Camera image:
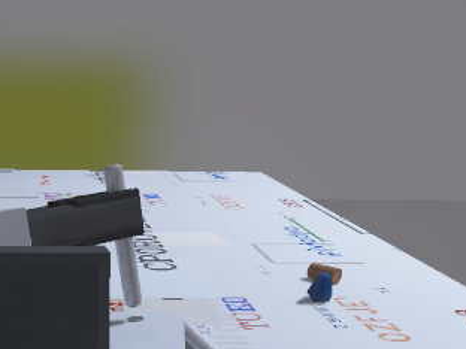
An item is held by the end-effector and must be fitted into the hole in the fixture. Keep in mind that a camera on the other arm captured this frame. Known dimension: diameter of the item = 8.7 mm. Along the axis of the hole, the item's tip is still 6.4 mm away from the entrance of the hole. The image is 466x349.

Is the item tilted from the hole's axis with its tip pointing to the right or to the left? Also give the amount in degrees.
Right, 4.4 deg

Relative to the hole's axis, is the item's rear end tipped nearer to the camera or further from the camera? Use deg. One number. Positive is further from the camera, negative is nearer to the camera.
+3.2

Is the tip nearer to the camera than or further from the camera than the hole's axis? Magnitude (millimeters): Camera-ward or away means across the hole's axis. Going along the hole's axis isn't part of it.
Unclear from this view: somewhere between 3.0 mm nearer and 8.0 mm further. I'd look again from closer, or from another side.
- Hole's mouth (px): [134, 319]
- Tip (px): [134, 305]
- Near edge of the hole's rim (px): [134, 322]
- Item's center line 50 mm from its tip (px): [117, 199]
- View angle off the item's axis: 77.7 deg
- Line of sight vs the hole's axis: 73.4 deg
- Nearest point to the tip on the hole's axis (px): [133, 306]
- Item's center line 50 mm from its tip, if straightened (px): [125, 199]
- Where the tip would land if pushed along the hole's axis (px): [135, 318]
